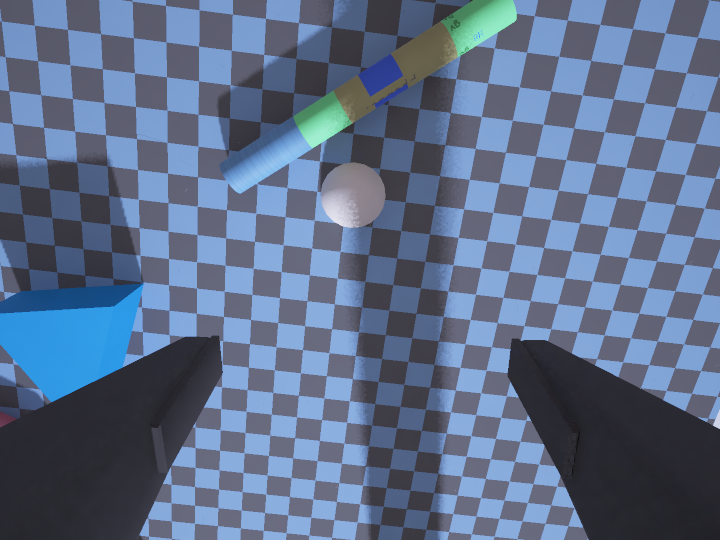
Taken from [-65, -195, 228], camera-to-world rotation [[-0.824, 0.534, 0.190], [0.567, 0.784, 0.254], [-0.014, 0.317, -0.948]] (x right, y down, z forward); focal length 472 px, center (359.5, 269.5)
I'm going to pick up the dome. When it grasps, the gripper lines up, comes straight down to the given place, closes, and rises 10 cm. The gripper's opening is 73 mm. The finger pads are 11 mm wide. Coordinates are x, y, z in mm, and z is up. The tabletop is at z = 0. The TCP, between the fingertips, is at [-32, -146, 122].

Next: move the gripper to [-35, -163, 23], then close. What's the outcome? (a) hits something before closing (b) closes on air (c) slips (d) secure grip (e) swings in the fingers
b

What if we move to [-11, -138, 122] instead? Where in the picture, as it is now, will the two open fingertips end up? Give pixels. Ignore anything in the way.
[182, 416] and [455, 419]

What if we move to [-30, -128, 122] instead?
[259, 408] and [535, 411]

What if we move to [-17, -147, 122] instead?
[175, 381] and [455, 384]

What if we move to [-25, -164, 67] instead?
[220, 253] and [424, 254]

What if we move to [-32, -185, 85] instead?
[176, 205] and [414, 206]

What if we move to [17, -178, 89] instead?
[72, 308] and [298, 310]

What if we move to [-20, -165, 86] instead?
[188, 275] and [415, 277]

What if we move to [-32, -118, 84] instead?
[306, 362] and [518, 364]
